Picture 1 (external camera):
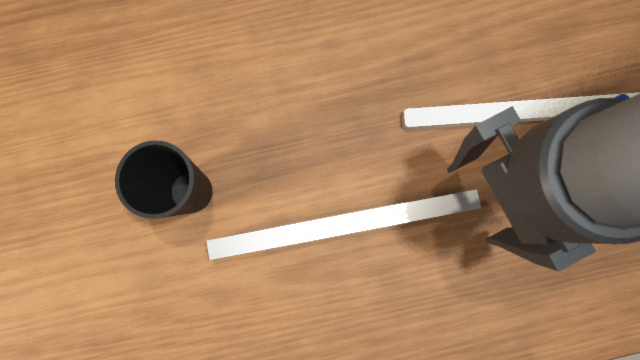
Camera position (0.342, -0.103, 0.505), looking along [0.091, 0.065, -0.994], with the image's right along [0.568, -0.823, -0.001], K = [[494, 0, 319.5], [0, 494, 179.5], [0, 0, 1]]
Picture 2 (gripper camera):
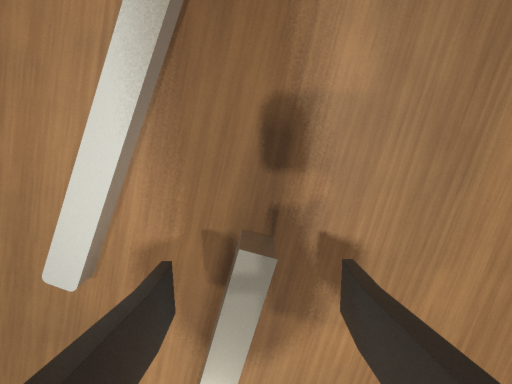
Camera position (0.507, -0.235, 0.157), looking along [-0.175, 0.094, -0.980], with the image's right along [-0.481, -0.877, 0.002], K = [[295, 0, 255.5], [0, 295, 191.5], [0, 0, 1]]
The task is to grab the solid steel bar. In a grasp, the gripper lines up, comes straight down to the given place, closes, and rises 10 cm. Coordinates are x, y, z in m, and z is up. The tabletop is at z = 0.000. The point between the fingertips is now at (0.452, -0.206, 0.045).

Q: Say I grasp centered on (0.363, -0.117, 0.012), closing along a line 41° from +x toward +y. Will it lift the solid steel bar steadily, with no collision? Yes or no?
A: Yes
